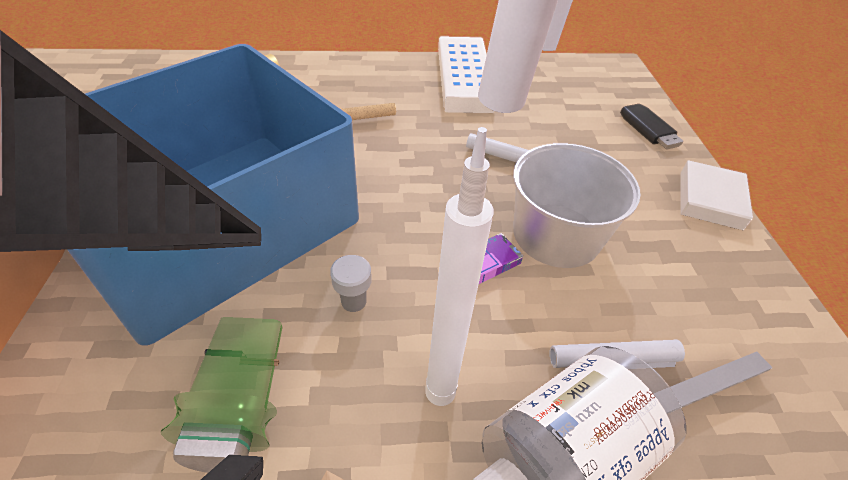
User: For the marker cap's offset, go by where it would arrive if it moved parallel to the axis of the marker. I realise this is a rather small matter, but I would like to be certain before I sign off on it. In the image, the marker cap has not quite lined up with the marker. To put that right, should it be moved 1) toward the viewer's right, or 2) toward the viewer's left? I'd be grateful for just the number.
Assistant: 2
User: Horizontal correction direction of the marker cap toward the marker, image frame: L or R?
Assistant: L
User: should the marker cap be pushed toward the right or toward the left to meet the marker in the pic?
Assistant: toward the left
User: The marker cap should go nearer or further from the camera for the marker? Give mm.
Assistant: Further, 5 mm.
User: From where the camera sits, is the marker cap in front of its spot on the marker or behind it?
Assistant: in front
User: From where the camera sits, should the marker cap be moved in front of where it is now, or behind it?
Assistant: behind
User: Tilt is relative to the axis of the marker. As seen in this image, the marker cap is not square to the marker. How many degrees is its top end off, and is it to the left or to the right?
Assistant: 4 degrees, to the right
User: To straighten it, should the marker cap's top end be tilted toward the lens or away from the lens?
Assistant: Away from the lens, 5 degrees.
